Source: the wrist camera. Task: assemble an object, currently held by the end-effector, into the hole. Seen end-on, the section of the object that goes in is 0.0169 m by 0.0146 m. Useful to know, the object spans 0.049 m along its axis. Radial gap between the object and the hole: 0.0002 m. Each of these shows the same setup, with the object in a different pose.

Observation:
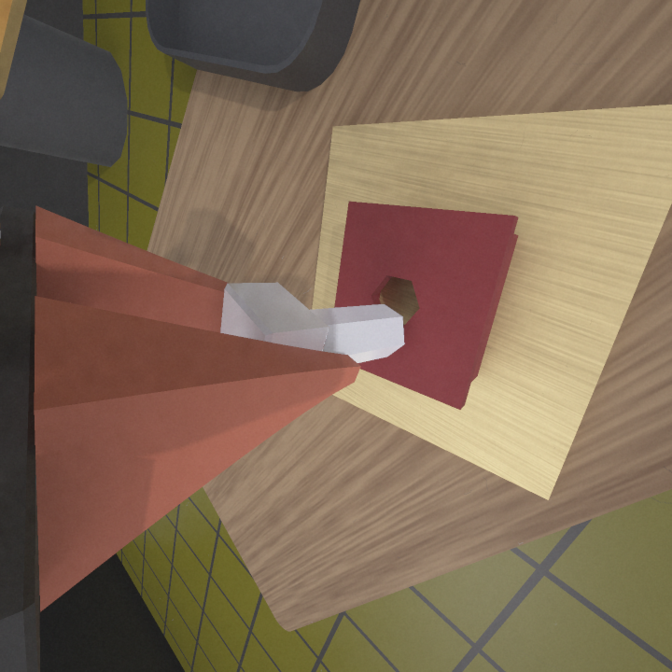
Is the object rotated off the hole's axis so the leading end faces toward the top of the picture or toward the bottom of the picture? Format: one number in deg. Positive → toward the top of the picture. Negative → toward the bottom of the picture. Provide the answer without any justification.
-6

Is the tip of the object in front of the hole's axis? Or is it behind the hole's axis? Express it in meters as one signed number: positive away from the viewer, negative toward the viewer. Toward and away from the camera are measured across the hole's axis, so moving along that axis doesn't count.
0.0044

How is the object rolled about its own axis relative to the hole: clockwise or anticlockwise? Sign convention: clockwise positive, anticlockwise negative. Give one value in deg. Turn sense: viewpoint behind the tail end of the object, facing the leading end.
12

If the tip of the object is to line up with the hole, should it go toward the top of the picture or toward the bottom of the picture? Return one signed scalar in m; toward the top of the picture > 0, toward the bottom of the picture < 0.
0.0082
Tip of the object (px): [385, 330]
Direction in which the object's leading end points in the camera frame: [0.78, -0.11, 0.61]

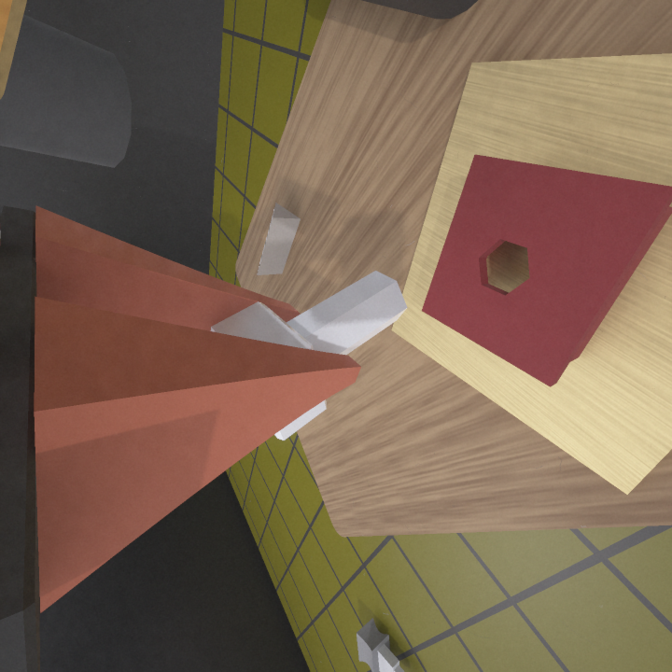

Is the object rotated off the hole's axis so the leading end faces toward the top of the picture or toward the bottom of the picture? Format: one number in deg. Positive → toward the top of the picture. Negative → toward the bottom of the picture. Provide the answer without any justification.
21

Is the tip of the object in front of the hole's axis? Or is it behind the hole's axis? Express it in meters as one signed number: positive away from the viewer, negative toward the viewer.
0.0202

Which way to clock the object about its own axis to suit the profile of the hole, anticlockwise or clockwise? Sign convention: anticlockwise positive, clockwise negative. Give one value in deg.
0

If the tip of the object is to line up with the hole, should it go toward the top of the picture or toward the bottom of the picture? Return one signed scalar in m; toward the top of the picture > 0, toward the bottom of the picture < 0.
0.0044
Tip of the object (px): [386, 295]
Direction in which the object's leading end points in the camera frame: [0.77, -0.50, 0.39]

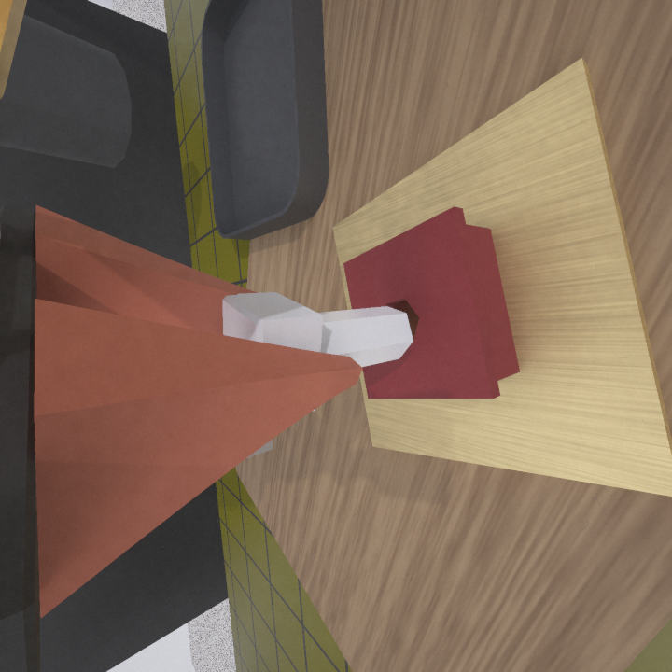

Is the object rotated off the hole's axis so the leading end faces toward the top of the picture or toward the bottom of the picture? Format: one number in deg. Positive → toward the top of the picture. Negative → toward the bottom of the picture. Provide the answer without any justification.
0

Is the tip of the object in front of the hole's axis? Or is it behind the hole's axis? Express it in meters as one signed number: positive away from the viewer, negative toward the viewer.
-0.0054

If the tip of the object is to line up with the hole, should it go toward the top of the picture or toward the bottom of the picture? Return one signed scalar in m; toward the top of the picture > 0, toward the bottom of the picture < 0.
0.0029
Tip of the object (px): [393, 332]
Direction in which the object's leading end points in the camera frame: [0.82, -0.12, 0.56]

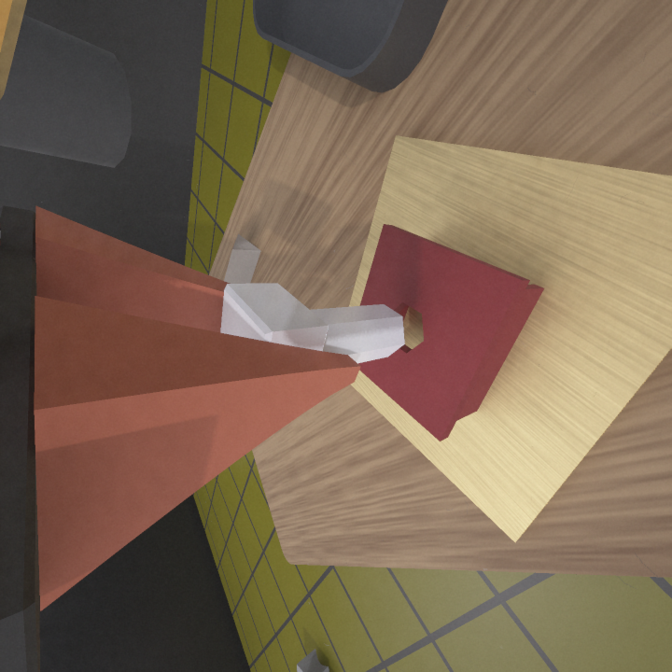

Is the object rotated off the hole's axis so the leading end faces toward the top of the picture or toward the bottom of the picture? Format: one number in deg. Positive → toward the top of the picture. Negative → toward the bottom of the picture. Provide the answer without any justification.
0

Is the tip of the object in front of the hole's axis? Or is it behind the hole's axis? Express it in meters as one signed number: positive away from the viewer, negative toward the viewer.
0.0000

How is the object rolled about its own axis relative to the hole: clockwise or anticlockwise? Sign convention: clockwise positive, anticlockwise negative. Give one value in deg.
0

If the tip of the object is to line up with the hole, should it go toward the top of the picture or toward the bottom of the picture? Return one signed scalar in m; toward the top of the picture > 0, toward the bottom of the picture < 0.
0.0000
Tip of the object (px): [385, 330]
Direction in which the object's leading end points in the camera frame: [0.78, -0.11, 0.61]
